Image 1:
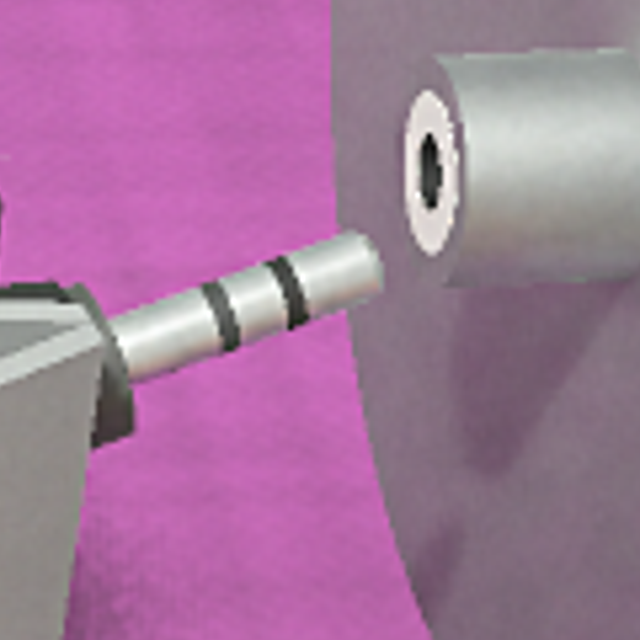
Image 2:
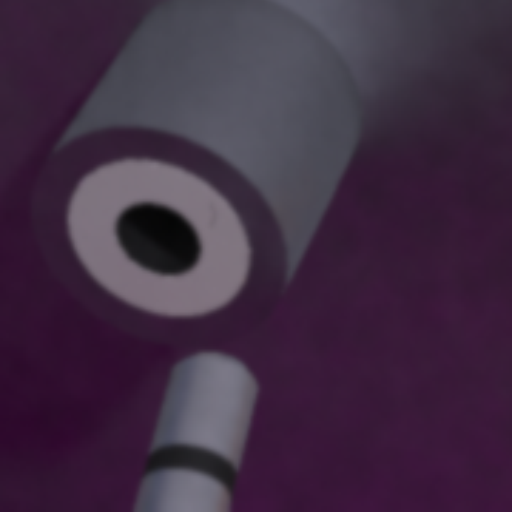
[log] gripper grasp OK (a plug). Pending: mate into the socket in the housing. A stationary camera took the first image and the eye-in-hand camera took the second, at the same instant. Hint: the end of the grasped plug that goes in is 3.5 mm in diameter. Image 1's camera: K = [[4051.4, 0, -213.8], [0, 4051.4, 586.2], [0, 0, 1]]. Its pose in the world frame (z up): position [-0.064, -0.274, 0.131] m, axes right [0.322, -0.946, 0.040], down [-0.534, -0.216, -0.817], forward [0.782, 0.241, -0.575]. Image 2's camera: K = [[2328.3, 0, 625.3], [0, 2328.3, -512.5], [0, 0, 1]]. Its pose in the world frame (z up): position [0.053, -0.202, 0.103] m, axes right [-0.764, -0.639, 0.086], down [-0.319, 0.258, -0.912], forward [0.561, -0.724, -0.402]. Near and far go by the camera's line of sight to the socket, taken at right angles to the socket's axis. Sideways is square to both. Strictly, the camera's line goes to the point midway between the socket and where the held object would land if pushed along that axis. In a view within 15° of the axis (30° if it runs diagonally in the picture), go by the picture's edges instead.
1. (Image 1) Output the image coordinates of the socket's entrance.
x=430, y=172
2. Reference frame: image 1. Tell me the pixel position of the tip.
x=373, y=261
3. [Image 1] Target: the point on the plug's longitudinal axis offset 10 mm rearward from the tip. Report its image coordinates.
x=182, y=330
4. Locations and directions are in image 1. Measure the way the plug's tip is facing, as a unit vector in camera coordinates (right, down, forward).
[0.93, -0.34, 0.10]
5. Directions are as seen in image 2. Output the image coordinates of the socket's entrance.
x=158, y=238
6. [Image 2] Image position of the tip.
x=217, y=369
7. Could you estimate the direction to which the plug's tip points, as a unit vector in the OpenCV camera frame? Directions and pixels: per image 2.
[0.10, -0.62, 0.78]
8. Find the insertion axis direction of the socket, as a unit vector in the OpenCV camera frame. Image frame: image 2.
[0.21, -0.38, 0.90]
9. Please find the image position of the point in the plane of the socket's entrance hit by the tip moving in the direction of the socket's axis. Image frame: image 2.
x=250, y=304
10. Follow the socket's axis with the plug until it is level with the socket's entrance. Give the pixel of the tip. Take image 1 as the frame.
x=447, y=257
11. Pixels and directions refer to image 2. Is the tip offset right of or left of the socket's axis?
Right
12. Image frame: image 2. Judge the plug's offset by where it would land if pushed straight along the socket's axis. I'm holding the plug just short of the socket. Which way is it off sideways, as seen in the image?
Right.
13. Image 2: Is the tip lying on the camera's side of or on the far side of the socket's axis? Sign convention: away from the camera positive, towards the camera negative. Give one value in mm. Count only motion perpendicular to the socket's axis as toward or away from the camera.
1
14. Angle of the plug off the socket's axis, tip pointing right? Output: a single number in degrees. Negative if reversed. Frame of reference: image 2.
-12
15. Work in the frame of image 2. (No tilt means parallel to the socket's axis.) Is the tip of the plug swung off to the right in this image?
No.
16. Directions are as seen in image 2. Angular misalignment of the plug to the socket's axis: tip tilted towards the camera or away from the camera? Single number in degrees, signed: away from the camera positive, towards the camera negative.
-12
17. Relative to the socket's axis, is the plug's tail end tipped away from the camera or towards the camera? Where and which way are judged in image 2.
Away
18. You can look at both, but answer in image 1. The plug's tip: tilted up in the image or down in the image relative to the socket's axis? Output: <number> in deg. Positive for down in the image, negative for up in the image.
-17
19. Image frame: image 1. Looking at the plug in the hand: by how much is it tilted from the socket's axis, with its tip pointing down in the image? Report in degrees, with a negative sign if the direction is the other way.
-17
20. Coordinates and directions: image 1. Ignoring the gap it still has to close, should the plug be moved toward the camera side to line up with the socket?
No
